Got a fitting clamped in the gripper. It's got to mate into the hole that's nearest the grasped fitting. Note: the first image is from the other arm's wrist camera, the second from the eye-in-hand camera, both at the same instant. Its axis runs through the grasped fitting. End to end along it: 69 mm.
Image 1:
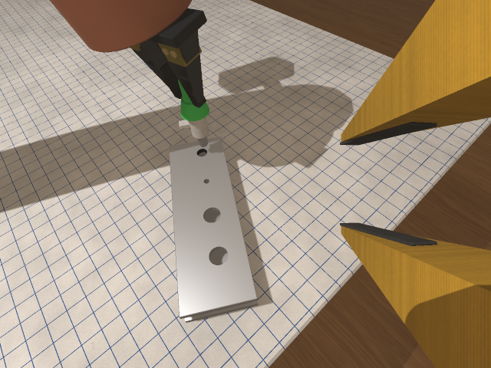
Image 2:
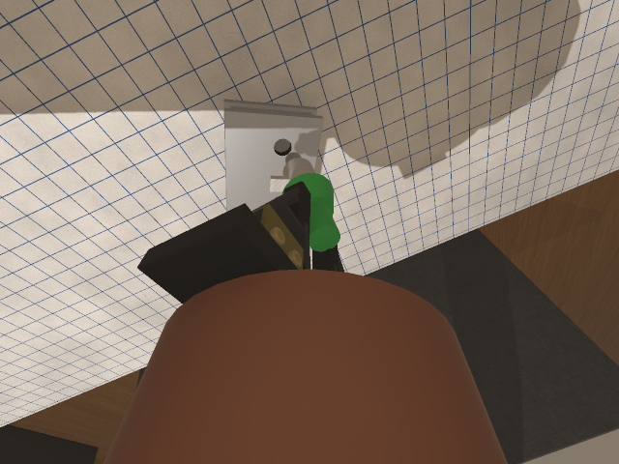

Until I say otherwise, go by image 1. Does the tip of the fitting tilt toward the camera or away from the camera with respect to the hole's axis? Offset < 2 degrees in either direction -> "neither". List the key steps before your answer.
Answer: If it were straight, the fitting would be seen about 45° from end-on
It's seen about 45° from end-on
Its rear end leans 45 - 45 = 0°
=> neither
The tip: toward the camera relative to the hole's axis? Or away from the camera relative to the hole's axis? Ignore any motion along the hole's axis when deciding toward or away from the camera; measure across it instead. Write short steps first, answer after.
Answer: Image 1: tip at (203, 144), hole at (202, 152)
Image 2: tip at (292, 158), hole at (282, 147)
Let g be the gap along the axis, d the offset away from image 1's camera, and s the offset to the right in image 1
s ≈ 3.7 mm
In image 1 it looks 6.9 mm out along the axis: 0.69 g + 0.72 d - 0.01 s = 6.9
In image 2 it looks 7.1 mm out along the axis: 0.43 g - 0.85 d + 0.31 s = 7.1
Solving: g = 11.4 mm, d = -1.3 mm
=> toward
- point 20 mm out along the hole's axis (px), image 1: (197, 137)
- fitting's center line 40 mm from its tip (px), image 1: (194, 110)
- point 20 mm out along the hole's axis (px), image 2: (288, 163)
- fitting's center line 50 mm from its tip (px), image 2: (313, 210)
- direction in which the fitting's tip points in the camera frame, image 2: [-0.22, -0.63, 0.75]
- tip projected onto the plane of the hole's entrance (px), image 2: (289, 149)
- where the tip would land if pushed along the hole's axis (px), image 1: (206, 152)
